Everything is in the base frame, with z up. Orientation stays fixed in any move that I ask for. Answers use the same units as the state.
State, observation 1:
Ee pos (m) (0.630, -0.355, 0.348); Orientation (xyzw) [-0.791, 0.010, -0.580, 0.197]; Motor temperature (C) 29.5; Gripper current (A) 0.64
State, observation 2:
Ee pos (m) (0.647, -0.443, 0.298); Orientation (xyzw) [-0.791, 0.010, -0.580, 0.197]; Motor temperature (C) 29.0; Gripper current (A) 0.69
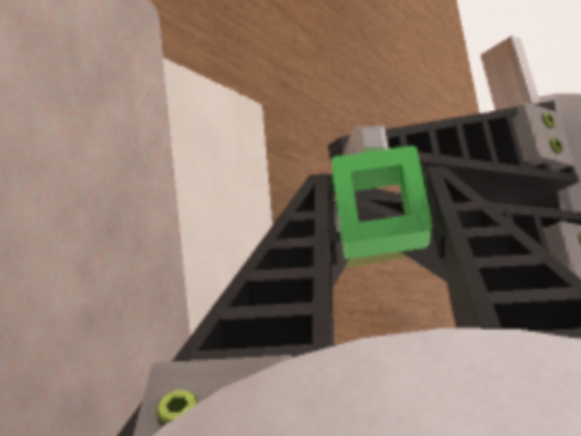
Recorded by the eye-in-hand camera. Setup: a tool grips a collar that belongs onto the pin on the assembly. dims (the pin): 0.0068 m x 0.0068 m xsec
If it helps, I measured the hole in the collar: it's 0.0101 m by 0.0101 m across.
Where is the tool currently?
(0.647, -0.443, 0.298)
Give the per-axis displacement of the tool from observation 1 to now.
(0.017, -0.088, -0.050)
